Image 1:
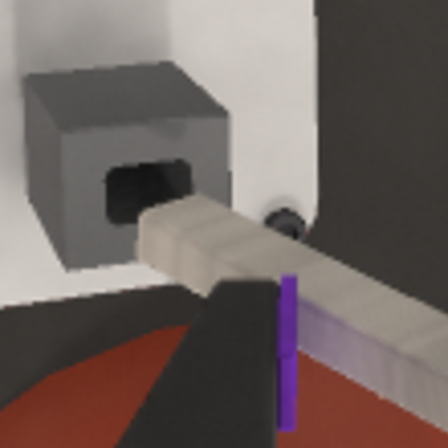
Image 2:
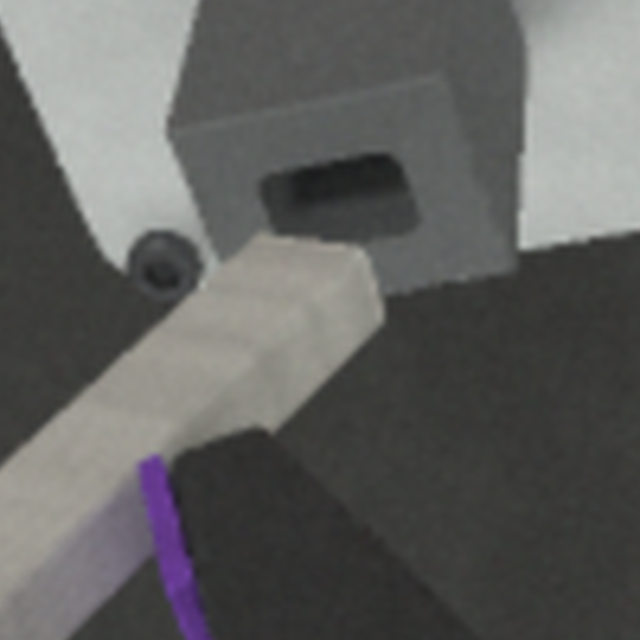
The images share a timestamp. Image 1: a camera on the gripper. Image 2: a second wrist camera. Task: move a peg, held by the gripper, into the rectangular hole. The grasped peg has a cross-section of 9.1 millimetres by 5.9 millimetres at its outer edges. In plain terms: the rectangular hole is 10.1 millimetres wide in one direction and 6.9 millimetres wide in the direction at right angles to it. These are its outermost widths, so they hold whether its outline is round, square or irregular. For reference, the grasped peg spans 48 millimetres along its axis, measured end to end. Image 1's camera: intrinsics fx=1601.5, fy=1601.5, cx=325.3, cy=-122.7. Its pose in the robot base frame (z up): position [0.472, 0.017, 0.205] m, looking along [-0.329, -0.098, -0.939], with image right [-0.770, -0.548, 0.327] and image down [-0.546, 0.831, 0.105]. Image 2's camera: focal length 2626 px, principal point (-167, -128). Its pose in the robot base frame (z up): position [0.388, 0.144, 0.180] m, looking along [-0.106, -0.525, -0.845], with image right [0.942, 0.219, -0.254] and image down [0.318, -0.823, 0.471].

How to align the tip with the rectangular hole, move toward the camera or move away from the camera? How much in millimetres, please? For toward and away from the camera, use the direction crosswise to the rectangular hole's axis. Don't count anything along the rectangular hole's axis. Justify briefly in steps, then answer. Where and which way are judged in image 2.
Image 2: tip at (318, 279), rectangular hole at (338, 204)
Image 1: tip at (170, 227), rectangular hole at (149, 192)
Let g be the gap along the axis, d the offset away from image 2's camera, and s the offset to the right in image 2
s ≈ -0.5 mm
In image 2 it looks 5.0 mm out along the axis: 0.58 g + 0.81 d = 5.0
In image 1 it looks 4.4 mm out along the axis: 0.36 g - 0.48 d - 0.8 s = 4.4
Solving: g = 9.9 mm, d = -0.9 mm
Final answer: away, 0.9 mm
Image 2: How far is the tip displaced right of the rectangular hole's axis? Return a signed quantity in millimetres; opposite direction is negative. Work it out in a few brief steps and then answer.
Tip at (318, 279), rectangular hole at (338, 204)
Gap along the axis ≈ 9.7 mm
Pushed straight in, it lands at (332, 192)
Its miss has a component of 7.8 px left
Scale that way ≈ 15.11 px/mm
Offset = 7.8 / 15.11 = 0.5 mm
Final answer: -0.5
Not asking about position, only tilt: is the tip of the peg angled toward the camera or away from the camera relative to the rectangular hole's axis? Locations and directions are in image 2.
toward
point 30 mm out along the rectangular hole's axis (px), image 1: (219, 283)
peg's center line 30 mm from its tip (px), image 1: (373, 333)
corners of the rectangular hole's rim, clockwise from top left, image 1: (104, 167), (191, 157), (193, 216), (106, 227)
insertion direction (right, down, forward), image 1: [-0.33, -0.11, 0.94]
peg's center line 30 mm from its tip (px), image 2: (33, 550)
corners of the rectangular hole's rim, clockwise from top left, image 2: (251, 177), (395, 148), (426, 231), (284, 257)
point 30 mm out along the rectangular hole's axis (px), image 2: (291, 503)
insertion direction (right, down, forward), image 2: [0.25, -0.47, 0.84]
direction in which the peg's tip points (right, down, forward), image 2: [0.66, -0.42, 0.62]
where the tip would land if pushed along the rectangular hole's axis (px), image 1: (150, 200)
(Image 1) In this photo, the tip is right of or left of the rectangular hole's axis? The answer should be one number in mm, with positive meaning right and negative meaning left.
0.1
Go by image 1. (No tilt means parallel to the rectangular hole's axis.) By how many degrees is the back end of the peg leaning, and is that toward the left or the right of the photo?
26°, toward the right.
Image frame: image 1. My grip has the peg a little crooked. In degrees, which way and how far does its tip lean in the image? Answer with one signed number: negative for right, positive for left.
26°
